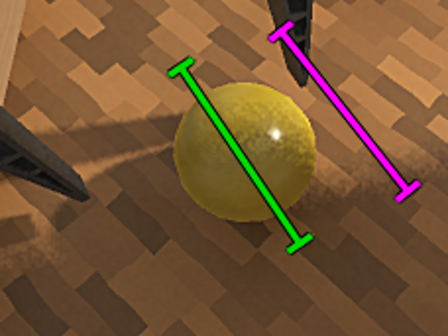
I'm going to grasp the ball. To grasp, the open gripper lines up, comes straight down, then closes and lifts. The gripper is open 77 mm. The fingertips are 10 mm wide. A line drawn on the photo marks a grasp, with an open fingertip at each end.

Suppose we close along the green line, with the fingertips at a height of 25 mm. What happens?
It's held firmly, and lifts cleanly.
